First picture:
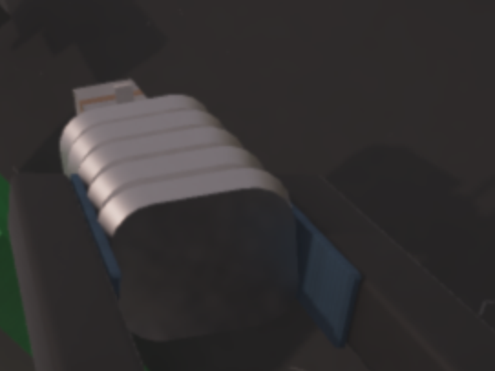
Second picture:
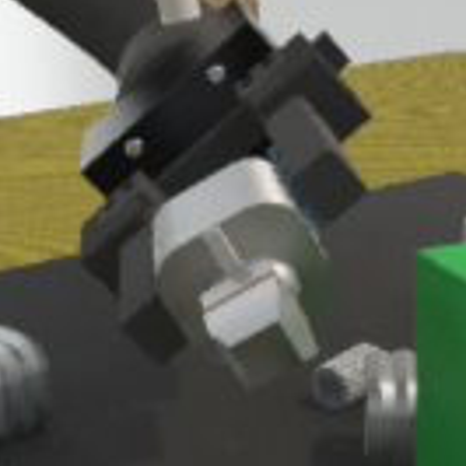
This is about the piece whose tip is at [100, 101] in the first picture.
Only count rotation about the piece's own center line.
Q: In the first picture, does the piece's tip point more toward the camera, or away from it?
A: away

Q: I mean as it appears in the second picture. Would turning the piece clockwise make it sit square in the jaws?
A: no

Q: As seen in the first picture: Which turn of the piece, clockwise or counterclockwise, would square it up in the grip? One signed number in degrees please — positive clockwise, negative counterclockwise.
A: 11.5
